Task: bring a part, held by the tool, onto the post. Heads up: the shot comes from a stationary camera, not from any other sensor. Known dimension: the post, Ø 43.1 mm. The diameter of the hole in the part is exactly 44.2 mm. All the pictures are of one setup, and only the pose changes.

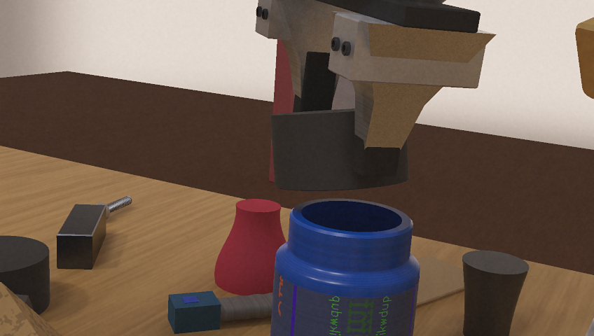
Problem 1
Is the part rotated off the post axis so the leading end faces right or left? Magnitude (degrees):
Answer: 8° right

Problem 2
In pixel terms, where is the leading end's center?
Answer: (341, 182)

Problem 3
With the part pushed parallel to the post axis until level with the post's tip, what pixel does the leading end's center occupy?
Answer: (339, 207)

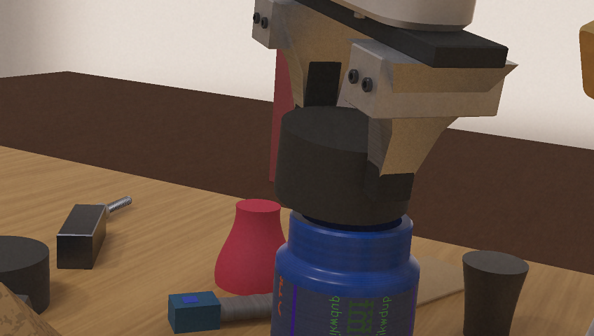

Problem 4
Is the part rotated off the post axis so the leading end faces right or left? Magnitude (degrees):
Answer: 4° left

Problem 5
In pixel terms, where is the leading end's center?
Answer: (340, 195)

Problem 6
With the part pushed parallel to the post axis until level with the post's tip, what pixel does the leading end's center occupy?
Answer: (339, 210)

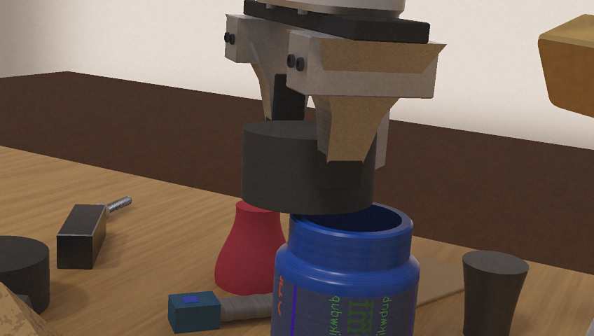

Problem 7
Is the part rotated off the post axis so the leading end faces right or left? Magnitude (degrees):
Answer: 1° right

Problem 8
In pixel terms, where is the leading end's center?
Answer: (306, 198)

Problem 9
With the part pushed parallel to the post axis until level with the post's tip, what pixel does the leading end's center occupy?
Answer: (306, 202)

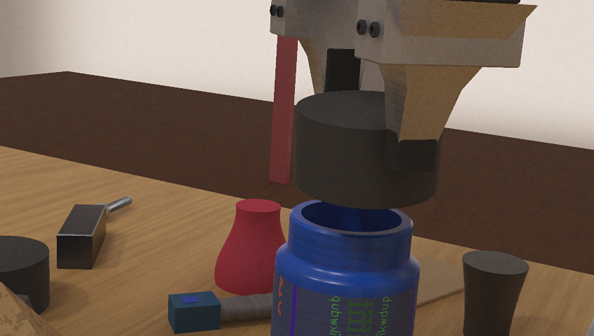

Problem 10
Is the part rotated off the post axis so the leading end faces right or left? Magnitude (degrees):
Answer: 2° right

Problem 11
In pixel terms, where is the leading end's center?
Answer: (365, 181)

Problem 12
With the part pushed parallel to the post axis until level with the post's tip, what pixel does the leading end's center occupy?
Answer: (361, 222)

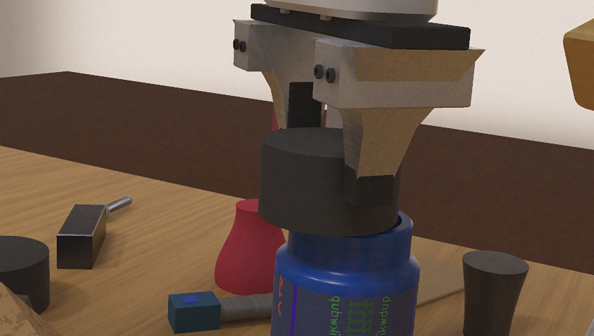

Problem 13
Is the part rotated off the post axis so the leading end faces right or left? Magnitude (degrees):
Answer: 1° right

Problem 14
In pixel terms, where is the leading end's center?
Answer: (327, 213)

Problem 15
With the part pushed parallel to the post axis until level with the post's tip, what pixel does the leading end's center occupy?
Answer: (327, 216)

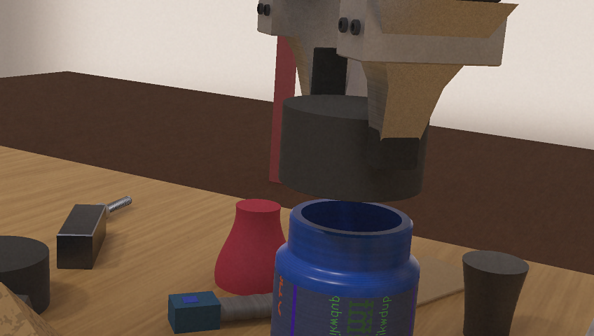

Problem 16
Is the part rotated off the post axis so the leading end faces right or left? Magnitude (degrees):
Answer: 0°

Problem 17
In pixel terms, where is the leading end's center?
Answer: (349, 181)

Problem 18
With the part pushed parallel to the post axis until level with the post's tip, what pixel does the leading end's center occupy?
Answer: (346, 222)

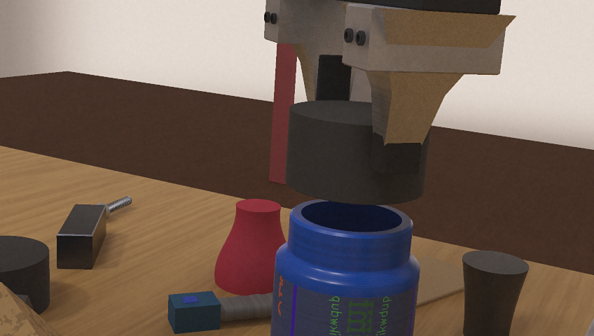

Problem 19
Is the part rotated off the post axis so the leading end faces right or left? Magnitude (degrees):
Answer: 0°

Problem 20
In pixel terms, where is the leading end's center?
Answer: (354, 184)

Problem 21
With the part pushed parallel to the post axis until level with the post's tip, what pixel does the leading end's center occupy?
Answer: (351, 215)
